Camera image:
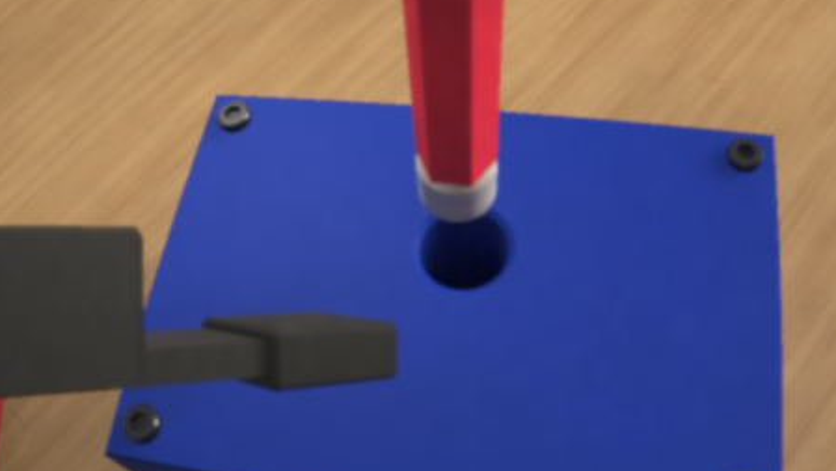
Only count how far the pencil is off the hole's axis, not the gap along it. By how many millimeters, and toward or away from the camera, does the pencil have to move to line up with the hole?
0.9 mm away from the camera.

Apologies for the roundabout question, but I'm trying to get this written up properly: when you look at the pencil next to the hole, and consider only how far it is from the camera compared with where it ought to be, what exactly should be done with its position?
Move it farther from the camera

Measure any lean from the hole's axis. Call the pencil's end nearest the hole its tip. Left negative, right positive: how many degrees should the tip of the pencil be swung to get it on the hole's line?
3.5°

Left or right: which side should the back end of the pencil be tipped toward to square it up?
Left
